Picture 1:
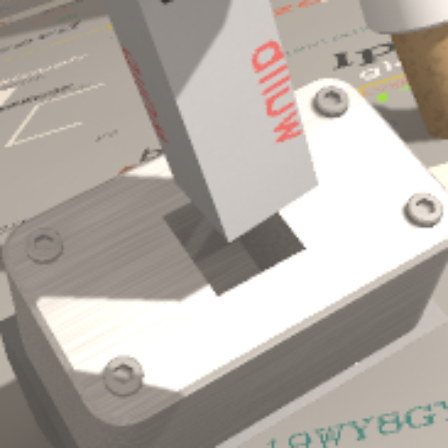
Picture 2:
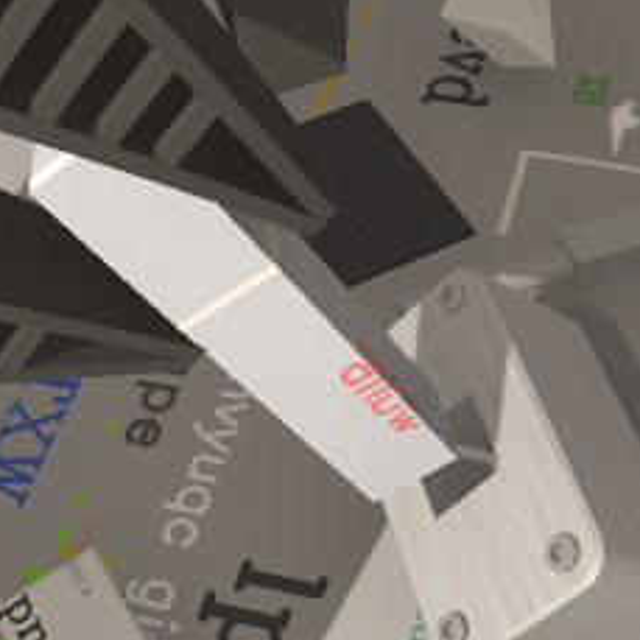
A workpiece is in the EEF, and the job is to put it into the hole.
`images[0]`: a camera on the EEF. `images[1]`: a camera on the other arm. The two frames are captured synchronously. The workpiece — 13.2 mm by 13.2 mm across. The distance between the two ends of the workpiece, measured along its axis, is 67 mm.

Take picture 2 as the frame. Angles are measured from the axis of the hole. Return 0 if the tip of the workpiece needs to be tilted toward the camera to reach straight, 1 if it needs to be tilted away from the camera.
0
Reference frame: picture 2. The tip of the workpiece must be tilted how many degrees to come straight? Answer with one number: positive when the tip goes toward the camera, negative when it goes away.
+5°
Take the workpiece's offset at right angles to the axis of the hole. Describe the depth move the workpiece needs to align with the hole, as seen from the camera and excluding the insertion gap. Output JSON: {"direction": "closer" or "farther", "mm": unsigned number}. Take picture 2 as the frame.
{"direction": "farther", "mm": 1}
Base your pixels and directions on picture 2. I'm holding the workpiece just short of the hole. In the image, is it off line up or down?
down
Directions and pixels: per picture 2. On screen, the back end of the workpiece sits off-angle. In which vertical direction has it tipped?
Up
